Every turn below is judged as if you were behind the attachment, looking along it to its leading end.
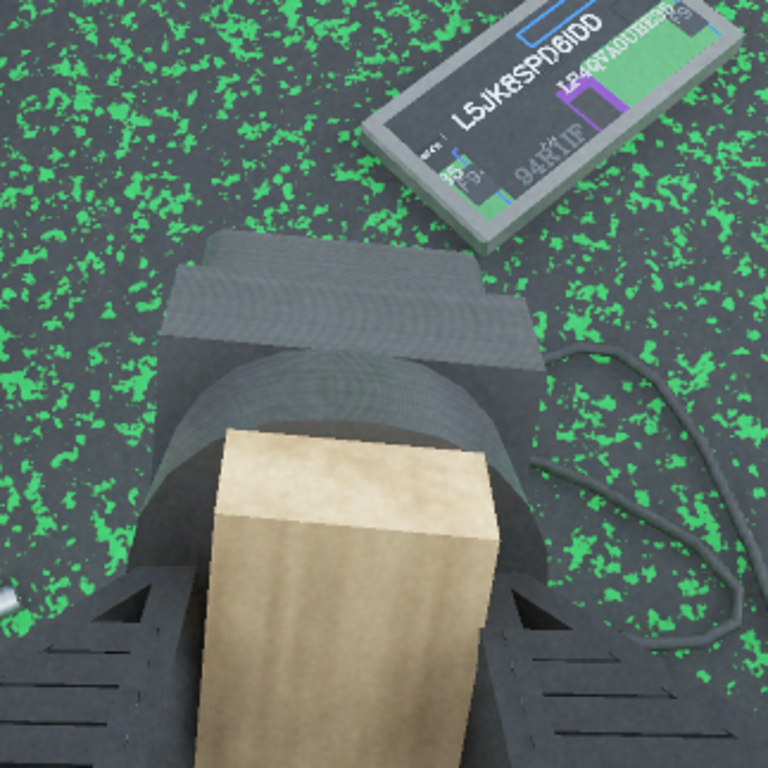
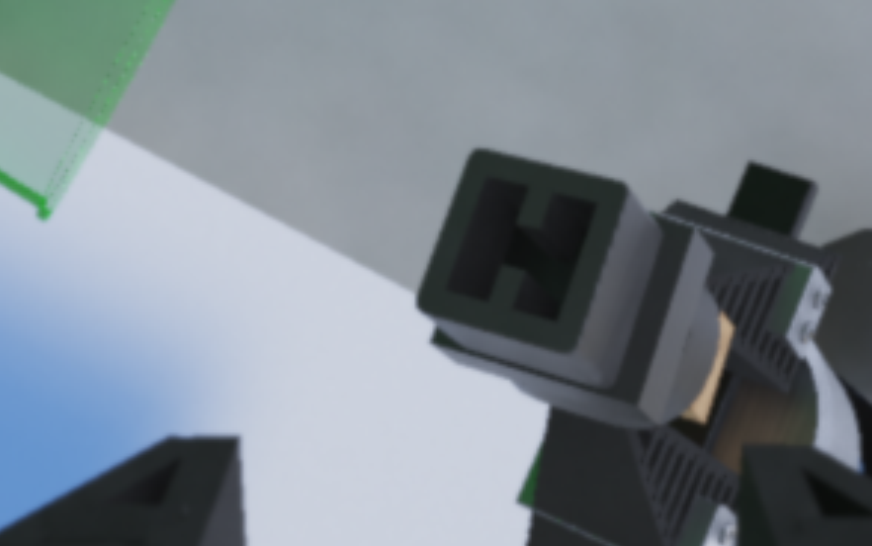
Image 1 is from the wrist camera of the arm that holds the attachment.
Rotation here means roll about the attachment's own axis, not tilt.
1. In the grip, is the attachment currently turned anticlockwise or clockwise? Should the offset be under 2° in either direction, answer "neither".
clockwise
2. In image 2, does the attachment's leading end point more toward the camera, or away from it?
toward
